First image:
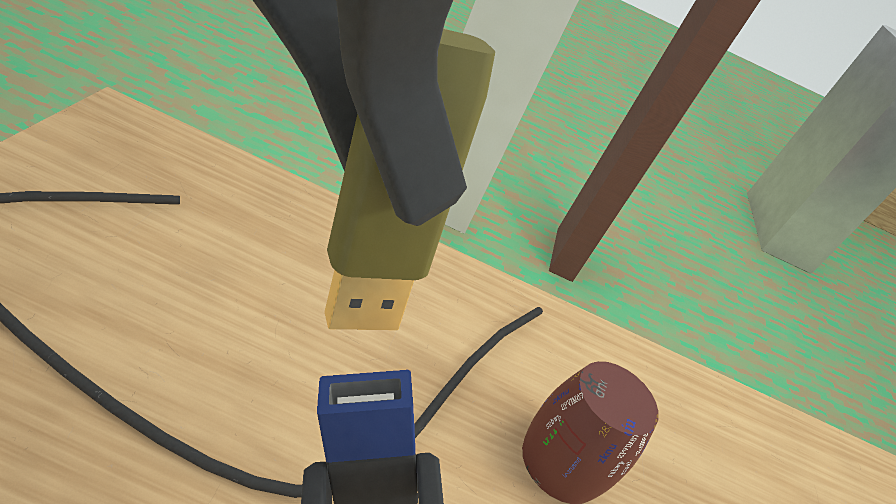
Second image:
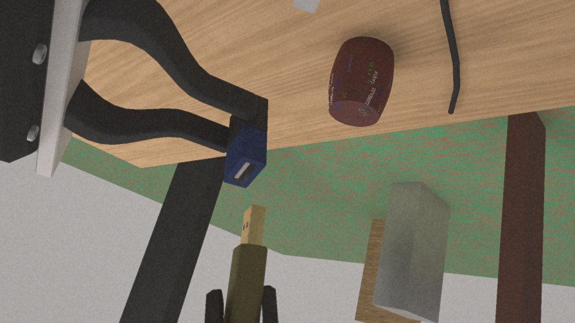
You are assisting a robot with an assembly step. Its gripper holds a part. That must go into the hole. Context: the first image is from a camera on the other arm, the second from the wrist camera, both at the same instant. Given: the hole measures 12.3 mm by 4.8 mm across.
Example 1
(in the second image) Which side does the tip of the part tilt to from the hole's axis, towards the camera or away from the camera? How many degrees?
16.4° towards

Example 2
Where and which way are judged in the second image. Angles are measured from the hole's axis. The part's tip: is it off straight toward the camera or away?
Toward, by 16.4°.

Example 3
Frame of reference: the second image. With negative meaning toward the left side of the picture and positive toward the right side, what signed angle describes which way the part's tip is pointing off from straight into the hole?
+4.1°

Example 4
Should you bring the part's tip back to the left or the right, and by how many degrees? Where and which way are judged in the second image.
The left, 4.1°

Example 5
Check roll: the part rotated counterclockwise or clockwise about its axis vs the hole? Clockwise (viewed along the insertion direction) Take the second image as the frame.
Counterclockwise

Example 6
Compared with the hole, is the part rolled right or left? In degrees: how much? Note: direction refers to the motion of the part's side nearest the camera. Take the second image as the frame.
11.5° left

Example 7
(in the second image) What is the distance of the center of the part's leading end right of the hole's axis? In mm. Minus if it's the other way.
+4.0

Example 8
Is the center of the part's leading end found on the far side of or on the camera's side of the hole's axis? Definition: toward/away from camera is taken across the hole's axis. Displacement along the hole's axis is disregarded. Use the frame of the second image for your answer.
Far side

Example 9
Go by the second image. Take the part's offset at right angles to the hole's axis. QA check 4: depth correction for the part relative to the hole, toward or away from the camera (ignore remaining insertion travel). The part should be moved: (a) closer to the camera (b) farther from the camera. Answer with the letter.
a

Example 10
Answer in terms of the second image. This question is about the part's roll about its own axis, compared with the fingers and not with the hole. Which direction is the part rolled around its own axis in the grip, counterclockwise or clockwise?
Clockwise
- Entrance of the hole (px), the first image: (365, 391)
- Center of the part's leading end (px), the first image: (361, 321)
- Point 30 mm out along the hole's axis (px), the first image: (349, 250)
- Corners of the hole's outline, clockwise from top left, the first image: (329, 383), (400, 378), (401, 399), (328, 404)
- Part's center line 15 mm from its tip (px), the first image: (382, 248)
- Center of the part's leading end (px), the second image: (254, 209)
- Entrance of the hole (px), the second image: (244, 173)
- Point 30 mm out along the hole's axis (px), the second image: (238, 260)
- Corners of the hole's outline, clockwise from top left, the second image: (245, 161), (259, 165), (243, 184), (230, 180)
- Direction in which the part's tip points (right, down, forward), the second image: [0.09, -0.93, 0.34]
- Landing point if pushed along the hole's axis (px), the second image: (256, 177)
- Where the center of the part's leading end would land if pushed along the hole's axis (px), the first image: (367, 371)
